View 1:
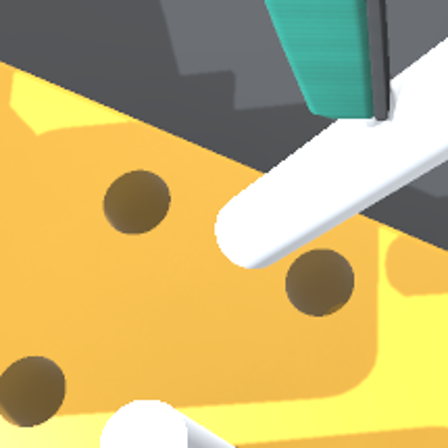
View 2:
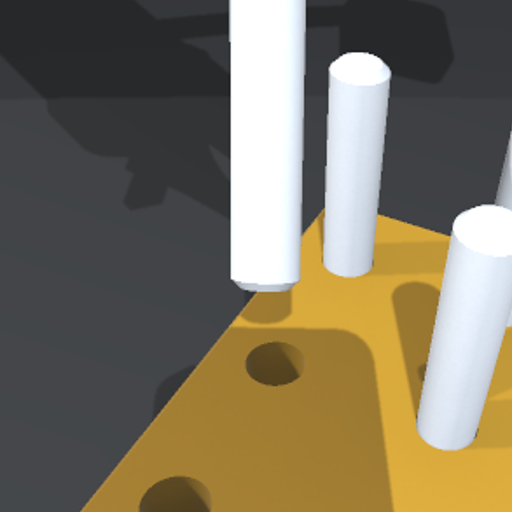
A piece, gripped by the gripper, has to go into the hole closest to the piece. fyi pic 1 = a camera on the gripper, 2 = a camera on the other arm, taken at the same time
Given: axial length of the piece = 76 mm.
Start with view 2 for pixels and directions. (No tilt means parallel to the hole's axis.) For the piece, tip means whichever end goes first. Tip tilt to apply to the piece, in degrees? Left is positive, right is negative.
-2°

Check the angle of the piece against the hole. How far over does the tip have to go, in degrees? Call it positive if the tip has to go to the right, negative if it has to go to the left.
+2°

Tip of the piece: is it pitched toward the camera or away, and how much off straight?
Toward, 32°

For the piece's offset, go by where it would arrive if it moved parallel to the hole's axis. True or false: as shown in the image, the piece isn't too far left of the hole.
False

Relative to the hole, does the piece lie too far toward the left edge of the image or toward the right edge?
It lies too far toward the left edge.

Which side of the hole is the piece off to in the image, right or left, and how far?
Left, 1 mm

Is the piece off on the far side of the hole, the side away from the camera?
No

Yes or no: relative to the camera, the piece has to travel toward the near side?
No

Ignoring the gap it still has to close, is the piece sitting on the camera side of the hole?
Yes
